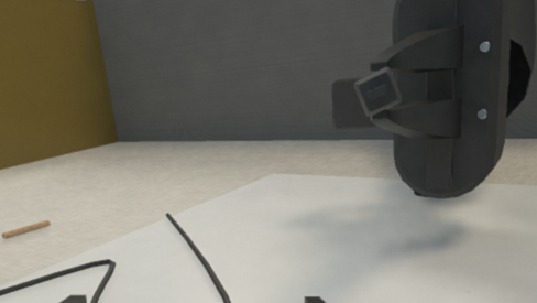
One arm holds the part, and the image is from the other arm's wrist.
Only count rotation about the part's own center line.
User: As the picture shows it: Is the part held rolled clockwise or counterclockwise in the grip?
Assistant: Counterclockwise

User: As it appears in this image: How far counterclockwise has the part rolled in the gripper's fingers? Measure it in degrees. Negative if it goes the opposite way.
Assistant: 21

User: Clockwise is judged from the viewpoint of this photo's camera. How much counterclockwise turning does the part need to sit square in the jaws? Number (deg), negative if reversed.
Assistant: -21

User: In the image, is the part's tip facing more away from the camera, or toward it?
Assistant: Toward
